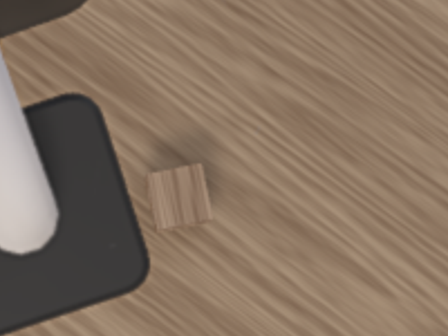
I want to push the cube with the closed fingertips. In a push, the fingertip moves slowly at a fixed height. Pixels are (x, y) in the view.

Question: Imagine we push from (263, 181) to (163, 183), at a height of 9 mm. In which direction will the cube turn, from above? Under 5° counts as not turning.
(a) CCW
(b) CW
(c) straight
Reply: a
